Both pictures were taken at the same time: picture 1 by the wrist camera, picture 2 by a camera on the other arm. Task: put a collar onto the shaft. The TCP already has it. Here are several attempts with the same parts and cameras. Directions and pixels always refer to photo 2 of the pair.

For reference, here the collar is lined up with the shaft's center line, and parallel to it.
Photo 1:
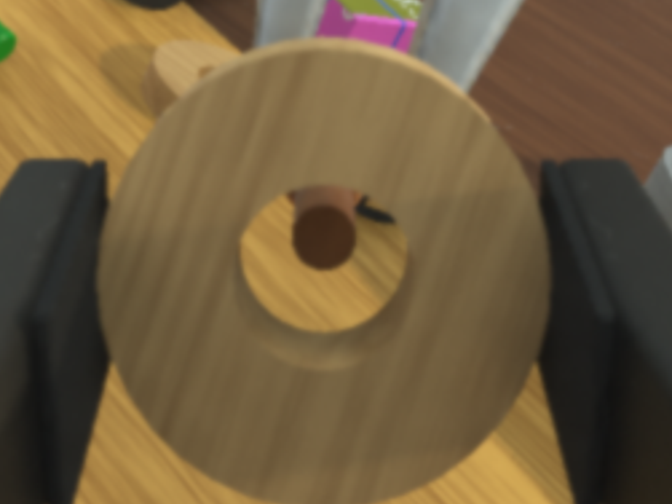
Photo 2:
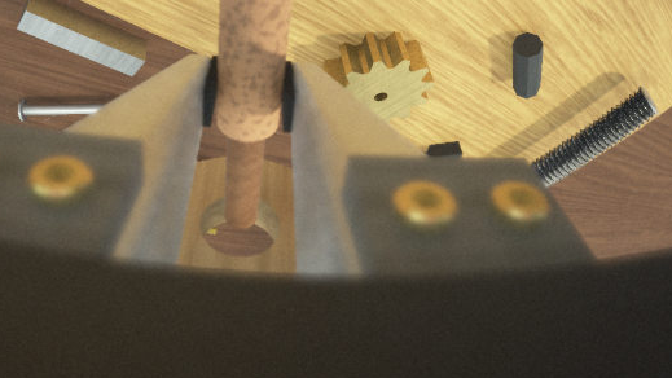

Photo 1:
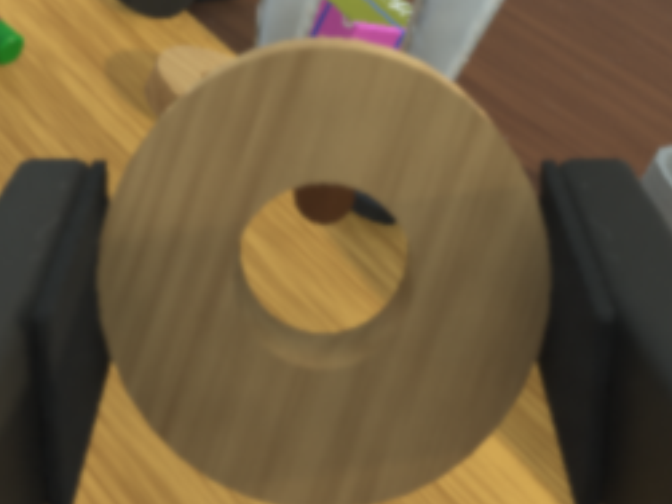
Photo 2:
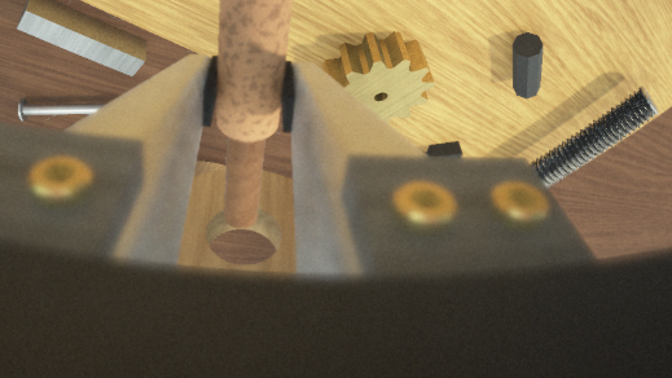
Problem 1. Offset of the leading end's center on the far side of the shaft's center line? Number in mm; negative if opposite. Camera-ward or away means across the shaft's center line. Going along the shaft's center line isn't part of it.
3

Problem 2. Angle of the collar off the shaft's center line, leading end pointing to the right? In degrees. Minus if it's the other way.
0

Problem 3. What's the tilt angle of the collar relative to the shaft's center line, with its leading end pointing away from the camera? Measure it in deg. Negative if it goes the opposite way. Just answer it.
0

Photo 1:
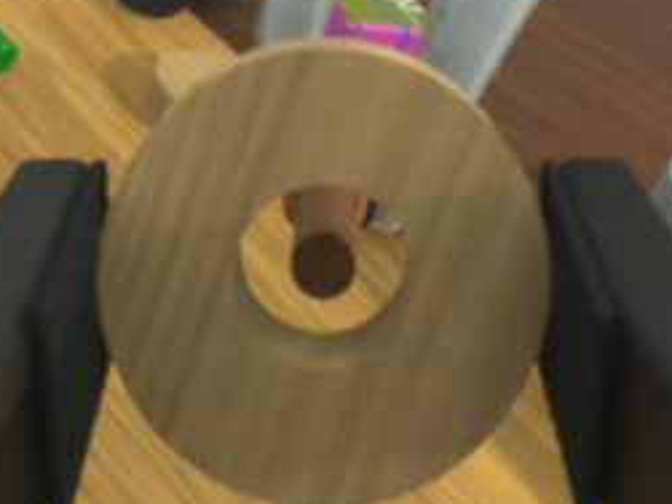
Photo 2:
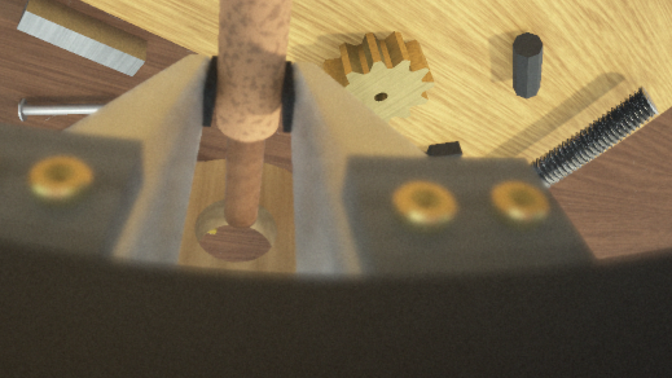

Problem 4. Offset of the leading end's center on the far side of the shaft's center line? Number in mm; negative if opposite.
-2

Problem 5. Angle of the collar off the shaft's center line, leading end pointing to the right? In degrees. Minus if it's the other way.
0

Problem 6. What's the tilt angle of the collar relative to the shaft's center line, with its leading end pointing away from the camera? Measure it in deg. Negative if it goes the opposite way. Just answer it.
0
